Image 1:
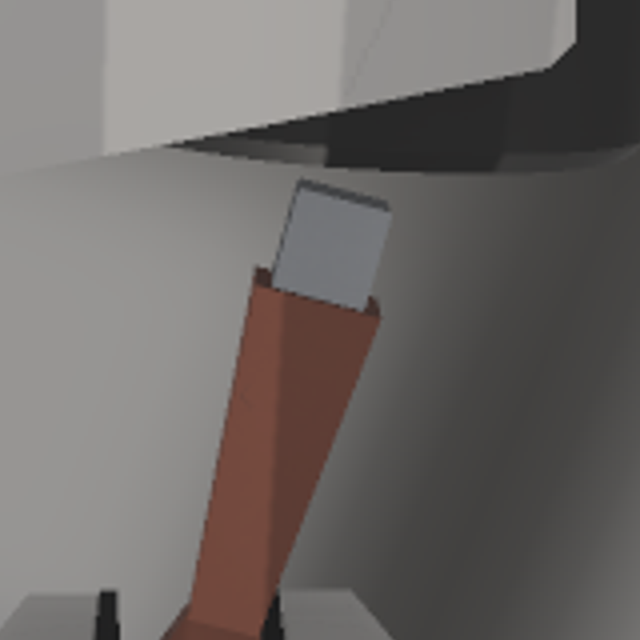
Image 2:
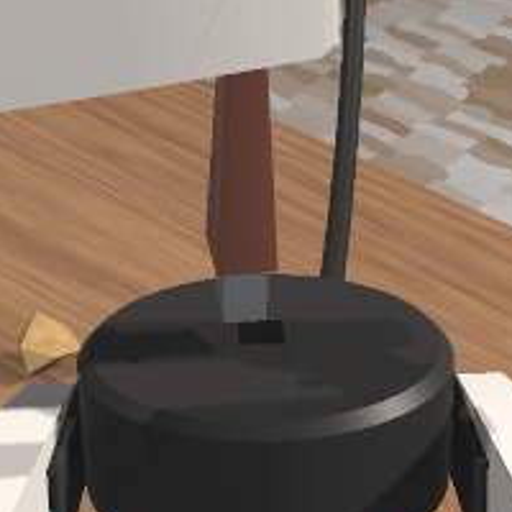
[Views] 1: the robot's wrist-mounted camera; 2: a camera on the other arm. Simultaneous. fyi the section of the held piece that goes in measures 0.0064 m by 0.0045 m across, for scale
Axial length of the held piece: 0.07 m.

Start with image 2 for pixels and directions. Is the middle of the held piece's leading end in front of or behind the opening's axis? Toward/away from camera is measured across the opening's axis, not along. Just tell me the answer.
In front
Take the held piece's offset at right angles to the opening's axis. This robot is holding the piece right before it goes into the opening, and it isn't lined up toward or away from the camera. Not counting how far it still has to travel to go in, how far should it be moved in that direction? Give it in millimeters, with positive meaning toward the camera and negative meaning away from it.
-3 mm
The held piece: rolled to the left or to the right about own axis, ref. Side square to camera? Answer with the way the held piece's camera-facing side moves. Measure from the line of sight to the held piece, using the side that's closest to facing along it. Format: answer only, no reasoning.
Right
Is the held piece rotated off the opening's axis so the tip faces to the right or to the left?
Left
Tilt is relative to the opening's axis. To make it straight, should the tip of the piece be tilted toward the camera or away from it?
The tip should be tilted 11° toward the camera.
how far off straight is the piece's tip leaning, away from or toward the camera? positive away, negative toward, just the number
+11°
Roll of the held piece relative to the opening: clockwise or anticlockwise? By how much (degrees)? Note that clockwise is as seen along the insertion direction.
Anticlockwise, 7 degrees
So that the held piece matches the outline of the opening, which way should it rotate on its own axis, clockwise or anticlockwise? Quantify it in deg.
Clockwise, 7 degrees
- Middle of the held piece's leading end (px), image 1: [345, 195]
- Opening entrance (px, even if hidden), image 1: [387, 128]
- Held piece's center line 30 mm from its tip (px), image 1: [227, 604]
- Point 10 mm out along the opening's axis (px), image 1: [374, 275]
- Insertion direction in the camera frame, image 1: [0.06, -0.95, -0.31]
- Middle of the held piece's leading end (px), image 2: [240, 305]
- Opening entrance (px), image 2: [259, 330]
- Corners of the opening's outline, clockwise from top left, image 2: [236, 319], [280, 317], [282, 342], [238, 344]
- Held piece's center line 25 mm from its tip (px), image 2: [242, 91]
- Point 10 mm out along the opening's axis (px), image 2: [257, 245]
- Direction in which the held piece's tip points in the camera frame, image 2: [-0.03, 0.80, 0.60]
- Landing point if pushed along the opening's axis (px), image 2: [241, 342]
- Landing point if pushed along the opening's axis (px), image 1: [350, 130]
